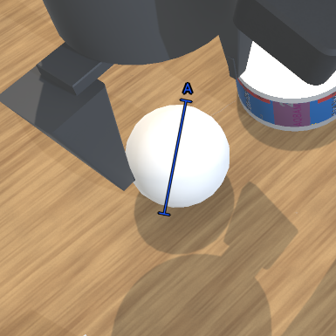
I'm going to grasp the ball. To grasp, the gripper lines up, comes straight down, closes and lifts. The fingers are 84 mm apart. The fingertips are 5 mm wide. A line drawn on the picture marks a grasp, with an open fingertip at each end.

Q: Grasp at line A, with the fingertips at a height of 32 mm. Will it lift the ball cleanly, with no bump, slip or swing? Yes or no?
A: Yes
